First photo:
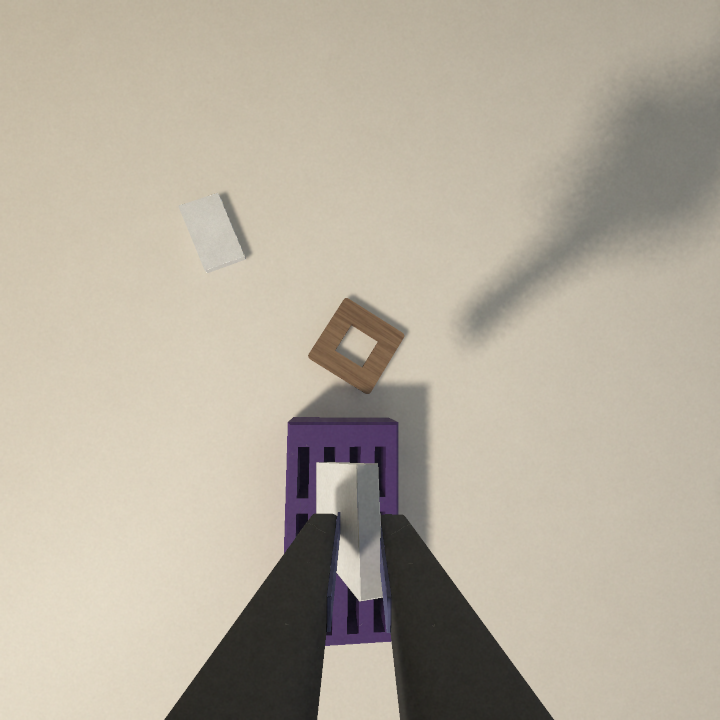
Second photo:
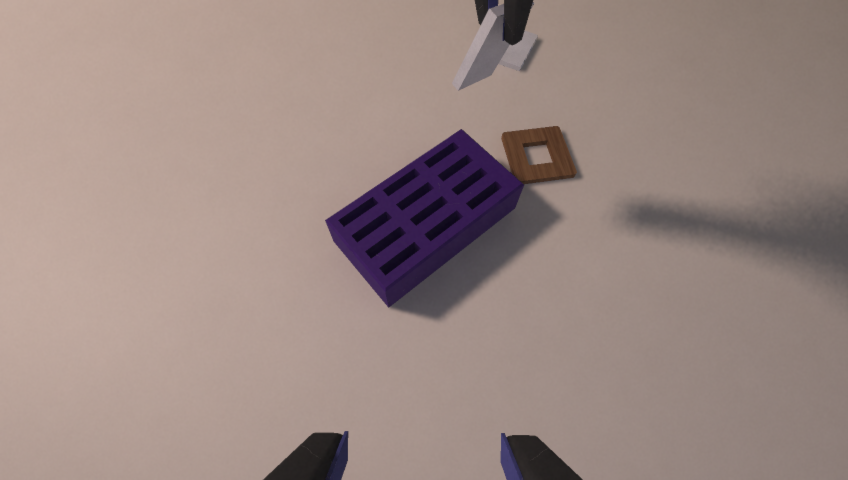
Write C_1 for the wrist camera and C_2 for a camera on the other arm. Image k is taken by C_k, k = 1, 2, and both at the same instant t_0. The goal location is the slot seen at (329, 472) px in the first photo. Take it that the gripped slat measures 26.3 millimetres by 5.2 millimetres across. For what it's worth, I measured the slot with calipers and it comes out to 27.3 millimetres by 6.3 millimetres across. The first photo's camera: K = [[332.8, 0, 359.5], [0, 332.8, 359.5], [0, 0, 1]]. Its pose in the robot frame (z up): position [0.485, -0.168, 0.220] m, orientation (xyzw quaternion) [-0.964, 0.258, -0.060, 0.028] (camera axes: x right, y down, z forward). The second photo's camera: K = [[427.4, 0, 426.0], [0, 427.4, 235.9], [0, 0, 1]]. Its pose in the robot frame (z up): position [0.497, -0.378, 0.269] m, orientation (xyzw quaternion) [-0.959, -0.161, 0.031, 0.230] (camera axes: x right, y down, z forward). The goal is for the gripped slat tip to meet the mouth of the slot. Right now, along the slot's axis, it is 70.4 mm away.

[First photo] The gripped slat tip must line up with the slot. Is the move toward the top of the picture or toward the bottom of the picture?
down

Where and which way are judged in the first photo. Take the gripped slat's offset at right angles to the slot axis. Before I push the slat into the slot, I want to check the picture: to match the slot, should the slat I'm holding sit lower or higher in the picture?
lower

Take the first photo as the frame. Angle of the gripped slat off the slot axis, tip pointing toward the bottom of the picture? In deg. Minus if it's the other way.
11.1

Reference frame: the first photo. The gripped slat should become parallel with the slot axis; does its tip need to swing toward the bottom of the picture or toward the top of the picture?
up

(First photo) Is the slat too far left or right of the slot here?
left

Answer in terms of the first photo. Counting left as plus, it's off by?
3 mm

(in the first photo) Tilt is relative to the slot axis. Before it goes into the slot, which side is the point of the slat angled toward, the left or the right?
It's angled toward the left.

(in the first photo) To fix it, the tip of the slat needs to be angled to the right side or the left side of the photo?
It needs to be angled to the right side.

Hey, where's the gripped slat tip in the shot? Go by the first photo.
(323, 502)

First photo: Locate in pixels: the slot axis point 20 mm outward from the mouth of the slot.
(329, 482)

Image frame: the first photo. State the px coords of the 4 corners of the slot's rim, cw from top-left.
(324, 446), (335, 446), (334, 497), (322, 498)

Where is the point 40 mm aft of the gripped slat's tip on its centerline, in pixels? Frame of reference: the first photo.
(361, 523)

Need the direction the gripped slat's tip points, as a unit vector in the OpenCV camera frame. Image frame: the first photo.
[-0.31, 0.27, 0.91]

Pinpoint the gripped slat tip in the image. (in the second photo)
(471, 79)

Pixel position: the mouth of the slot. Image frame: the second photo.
(455, 167)

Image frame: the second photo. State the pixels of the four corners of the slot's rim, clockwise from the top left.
(437, 175), (467, 154), (473, 160), (443, 181)

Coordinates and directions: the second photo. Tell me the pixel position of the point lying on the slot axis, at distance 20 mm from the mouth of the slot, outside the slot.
(457, 149)

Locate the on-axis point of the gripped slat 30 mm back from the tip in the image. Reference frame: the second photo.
(496, 34)

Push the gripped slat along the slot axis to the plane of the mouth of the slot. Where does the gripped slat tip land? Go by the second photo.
(460, 159)

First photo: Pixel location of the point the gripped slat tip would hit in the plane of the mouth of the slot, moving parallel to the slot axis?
(324, 459)

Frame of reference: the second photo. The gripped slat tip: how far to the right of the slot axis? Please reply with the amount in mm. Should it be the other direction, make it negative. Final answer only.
3

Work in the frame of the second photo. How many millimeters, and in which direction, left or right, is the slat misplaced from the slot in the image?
3 mm, right

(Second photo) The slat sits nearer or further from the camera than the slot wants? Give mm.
Further, 7 mm.

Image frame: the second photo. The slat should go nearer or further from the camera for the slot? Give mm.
Nearer, 7 mm.
